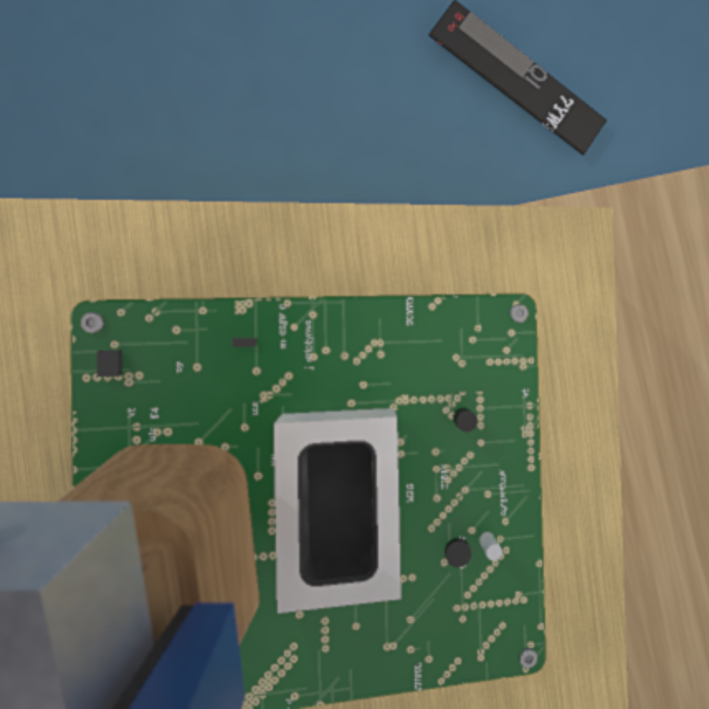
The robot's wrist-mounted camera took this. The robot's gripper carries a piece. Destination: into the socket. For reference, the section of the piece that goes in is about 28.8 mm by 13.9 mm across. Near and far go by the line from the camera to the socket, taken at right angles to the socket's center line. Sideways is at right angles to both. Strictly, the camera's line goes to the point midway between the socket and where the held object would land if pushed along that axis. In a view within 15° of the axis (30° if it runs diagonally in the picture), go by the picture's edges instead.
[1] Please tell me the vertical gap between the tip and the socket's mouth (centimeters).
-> 0.4
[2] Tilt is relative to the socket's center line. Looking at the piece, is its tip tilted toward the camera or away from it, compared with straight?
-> toward
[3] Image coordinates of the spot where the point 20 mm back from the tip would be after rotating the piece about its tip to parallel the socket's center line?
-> (187, 535)
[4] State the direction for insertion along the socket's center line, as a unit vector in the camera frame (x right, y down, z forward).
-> [-0.19, 0.02, 0.98]
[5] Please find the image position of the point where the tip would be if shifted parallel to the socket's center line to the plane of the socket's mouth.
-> (220, 495)
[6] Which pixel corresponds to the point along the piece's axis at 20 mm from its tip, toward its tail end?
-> (167, 564)
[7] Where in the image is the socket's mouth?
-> (338, 512)
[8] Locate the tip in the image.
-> (215, 501)
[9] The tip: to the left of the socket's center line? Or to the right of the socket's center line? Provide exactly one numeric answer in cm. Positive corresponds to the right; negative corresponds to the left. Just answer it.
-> -2.6
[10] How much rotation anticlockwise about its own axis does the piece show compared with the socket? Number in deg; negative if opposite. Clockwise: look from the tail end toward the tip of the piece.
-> 0
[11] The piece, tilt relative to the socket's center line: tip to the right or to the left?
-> right
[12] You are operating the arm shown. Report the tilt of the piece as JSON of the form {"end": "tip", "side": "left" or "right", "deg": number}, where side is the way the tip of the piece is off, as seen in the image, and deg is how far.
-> {"end": "tip", "side": "right", "deg": 3}
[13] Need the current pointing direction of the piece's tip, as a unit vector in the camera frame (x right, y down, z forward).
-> [0.00, -0.24, 0.97]
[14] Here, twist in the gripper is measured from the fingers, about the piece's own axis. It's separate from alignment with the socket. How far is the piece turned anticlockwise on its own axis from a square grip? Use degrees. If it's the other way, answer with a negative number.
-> 0
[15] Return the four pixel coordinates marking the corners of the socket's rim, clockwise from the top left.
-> (301, 448), (371, 443), (374, 576), (304, 583)
